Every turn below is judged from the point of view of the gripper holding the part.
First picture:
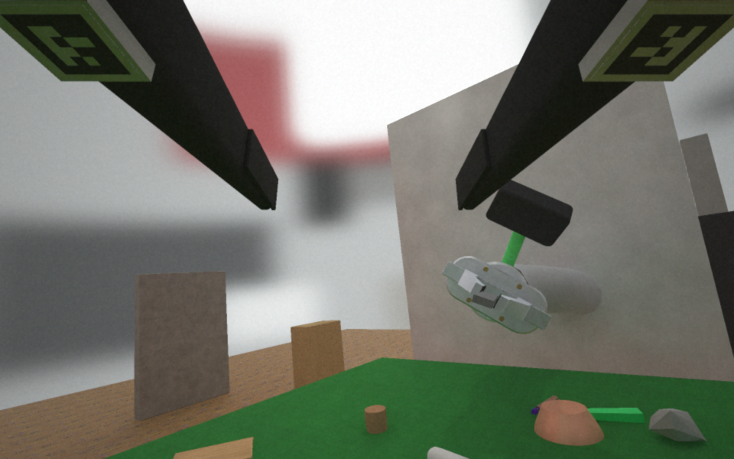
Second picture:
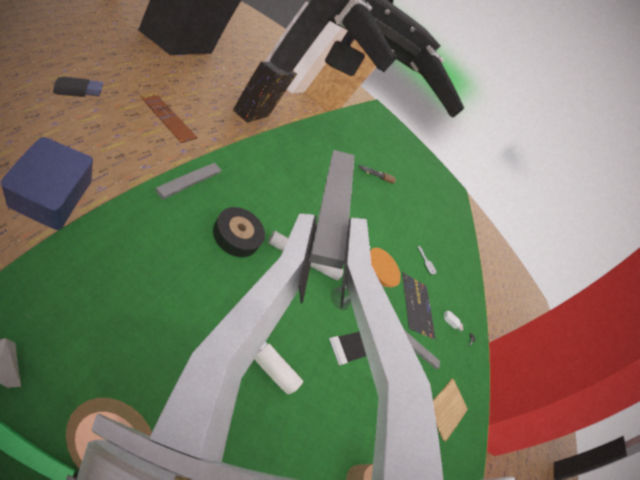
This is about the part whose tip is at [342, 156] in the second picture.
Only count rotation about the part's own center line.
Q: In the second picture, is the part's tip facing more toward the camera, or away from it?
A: away
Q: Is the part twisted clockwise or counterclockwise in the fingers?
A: clockwise
